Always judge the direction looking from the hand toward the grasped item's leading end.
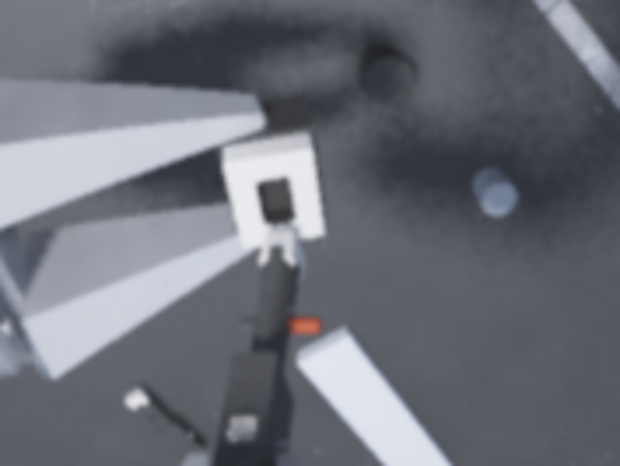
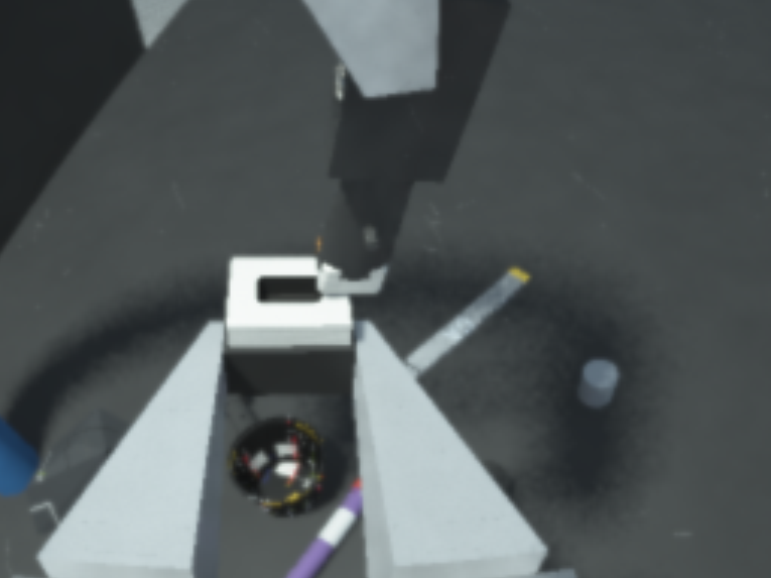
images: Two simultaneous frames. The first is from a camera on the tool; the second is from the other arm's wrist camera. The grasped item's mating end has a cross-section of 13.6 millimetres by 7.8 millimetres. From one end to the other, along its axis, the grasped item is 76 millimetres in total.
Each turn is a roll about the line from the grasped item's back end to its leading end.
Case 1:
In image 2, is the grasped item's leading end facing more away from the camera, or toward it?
away
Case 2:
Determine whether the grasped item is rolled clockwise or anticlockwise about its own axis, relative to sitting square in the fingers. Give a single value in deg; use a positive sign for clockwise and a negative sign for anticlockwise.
-12.9
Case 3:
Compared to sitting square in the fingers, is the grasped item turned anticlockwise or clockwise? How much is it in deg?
12.9° anticlockwise
